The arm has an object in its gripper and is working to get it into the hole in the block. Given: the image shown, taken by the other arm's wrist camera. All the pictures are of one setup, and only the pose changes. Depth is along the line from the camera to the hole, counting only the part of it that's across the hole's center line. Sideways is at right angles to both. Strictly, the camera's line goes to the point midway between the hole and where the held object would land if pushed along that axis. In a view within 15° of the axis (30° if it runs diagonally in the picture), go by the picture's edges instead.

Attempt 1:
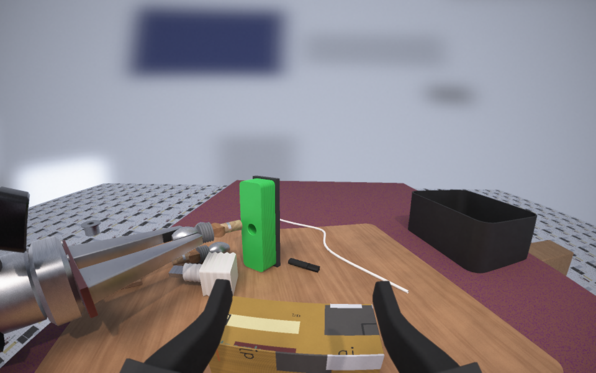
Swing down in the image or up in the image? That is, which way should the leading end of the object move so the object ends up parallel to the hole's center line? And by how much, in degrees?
Up, 6°
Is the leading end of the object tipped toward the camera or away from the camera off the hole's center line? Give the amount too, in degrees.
Toward, 16°
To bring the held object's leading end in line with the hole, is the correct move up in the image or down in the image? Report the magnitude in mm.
Down, 9 mm
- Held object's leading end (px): [240, 224]
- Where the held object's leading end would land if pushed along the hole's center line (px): [242, 223]
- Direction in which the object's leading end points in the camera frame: [0.76, -0.14, 0.63]

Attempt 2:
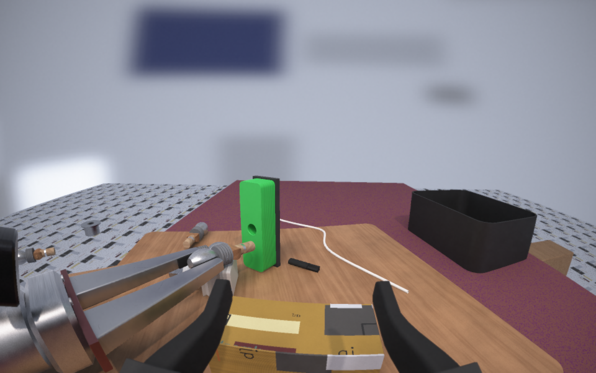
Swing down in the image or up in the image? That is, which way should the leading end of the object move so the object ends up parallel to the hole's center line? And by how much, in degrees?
Up, 6°
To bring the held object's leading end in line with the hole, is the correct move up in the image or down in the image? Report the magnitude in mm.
Up, 15 mm
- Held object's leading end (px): [251, 245]
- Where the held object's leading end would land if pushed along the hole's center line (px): [258, 242]
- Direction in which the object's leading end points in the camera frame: [0.54, -0.04, 0.84]

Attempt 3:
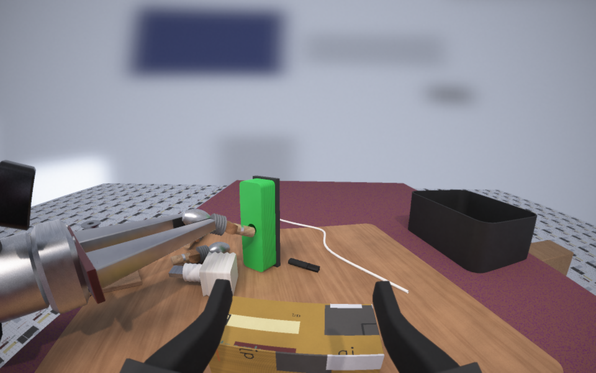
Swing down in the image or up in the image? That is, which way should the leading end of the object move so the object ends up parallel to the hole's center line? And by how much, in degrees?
Up, 30°
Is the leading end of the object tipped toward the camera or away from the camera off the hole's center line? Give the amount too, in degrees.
Toward, 9°
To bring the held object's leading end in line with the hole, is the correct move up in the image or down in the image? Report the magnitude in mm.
Up, 3 mm
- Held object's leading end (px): [252, 232]
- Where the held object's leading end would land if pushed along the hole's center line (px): [254, 231]
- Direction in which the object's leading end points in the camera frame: [0.76, 0.27, 0.60]
